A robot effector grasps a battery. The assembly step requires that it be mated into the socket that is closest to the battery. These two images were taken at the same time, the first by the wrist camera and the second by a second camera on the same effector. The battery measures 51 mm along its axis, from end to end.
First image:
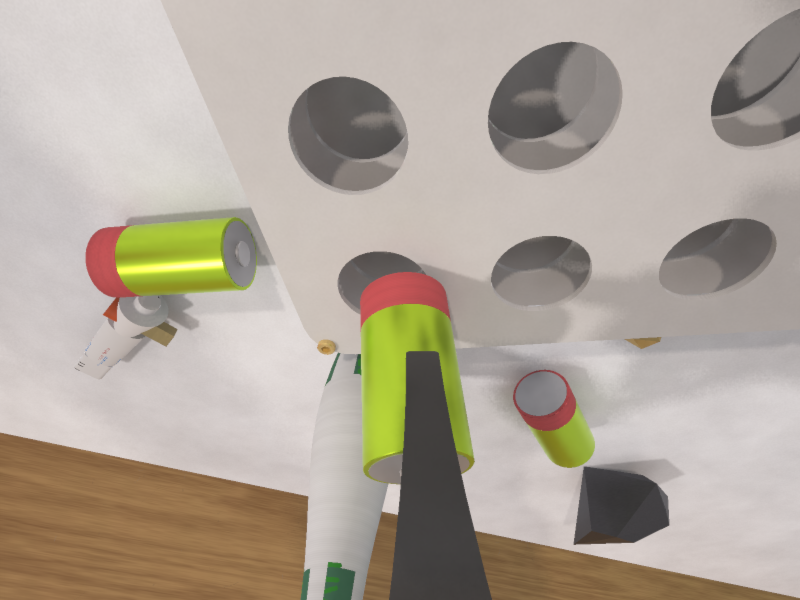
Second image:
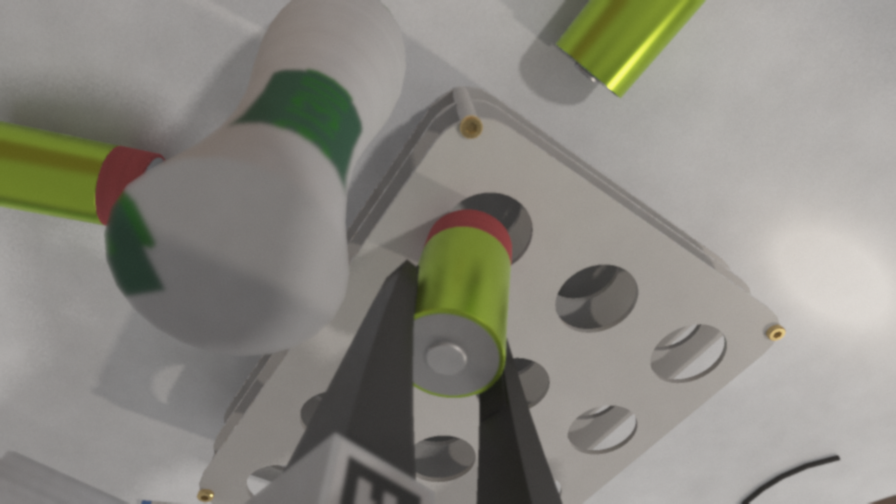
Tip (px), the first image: (403, 299)
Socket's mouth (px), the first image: (383, 288)
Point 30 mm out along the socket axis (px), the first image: (373, 366)
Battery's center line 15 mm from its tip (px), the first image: (407, 341)
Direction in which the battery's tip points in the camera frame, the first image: [-0.07, -0.79, 0.62]
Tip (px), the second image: (469, 247)
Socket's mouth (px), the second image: (487, 234)
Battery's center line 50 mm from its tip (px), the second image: (446, 356)
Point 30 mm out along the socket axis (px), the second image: (502, 290)
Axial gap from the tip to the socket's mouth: 2.4 mm
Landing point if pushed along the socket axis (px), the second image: (468, 243)
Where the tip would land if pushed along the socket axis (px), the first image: (403, 294)
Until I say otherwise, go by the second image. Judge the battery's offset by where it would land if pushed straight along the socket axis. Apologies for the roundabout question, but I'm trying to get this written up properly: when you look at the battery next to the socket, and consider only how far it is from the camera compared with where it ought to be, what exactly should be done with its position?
Move it closer to the camera
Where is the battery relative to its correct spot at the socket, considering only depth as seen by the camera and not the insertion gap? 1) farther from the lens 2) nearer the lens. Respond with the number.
1
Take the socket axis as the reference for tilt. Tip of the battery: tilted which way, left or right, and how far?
11° to the right
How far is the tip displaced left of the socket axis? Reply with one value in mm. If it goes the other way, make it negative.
6.3
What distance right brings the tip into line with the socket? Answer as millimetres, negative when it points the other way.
6.3
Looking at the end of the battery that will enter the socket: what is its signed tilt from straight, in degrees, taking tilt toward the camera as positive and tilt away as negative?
-3°
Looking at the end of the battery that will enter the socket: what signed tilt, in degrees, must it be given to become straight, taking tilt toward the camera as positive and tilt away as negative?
3°
